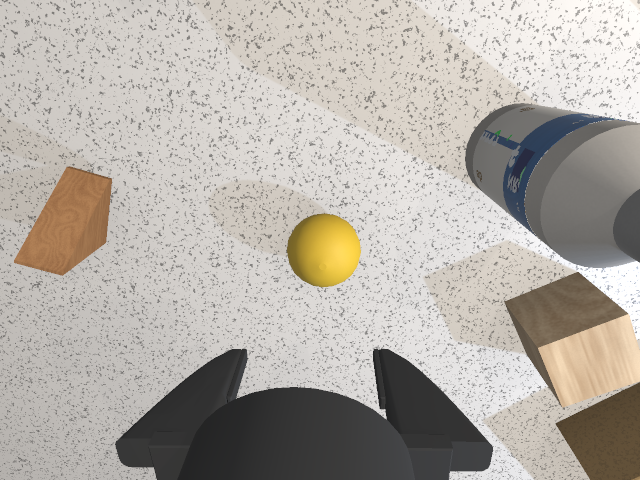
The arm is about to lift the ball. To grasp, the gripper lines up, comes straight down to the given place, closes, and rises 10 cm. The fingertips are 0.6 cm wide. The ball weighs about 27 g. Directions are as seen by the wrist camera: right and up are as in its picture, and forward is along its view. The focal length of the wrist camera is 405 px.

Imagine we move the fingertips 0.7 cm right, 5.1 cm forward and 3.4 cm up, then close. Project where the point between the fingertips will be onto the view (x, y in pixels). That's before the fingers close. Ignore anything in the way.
[325, 267]

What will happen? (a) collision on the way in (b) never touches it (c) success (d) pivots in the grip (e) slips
e

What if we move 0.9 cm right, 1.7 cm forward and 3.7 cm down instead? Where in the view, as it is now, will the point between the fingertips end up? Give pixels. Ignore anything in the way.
[329, 421]

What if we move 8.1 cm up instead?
[309, 168]
